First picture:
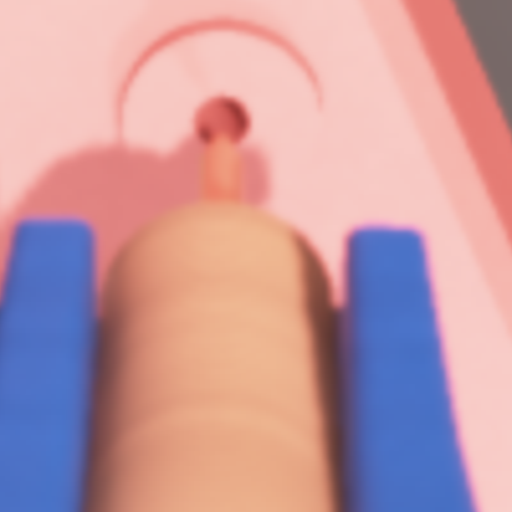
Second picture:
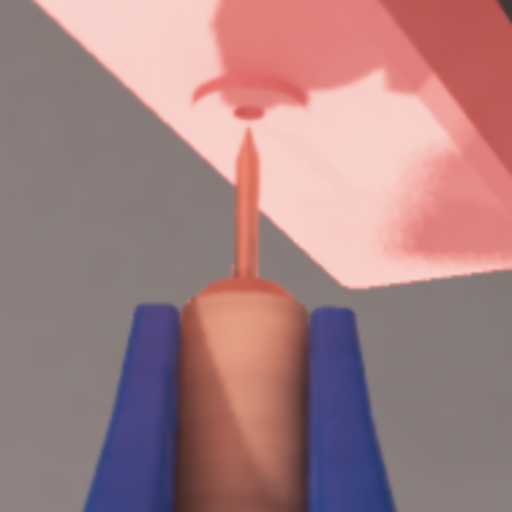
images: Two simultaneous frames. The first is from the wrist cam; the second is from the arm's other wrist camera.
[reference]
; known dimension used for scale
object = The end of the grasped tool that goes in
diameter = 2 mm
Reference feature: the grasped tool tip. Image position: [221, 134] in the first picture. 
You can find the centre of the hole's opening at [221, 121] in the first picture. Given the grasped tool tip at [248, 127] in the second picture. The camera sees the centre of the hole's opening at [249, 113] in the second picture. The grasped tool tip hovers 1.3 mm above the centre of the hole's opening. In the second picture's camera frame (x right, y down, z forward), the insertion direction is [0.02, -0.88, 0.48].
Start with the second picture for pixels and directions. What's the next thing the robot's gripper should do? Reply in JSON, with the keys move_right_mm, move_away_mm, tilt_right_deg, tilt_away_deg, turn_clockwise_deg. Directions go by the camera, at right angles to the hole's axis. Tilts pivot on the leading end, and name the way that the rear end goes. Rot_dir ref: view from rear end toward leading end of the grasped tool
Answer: {"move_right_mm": 0.0, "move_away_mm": 0.0, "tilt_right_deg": 0, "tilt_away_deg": 0, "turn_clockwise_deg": 0}
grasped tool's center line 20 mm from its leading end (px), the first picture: [217, 350]
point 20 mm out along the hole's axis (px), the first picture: [217, 336]
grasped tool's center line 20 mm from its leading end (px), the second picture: [243, 358]
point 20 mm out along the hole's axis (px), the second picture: [244, 342]
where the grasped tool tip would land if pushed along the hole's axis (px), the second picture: [249, 113]
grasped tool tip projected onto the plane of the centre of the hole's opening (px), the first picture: [221, 121]

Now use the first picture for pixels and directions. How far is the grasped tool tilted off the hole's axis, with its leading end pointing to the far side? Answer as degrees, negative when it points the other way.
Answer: 0
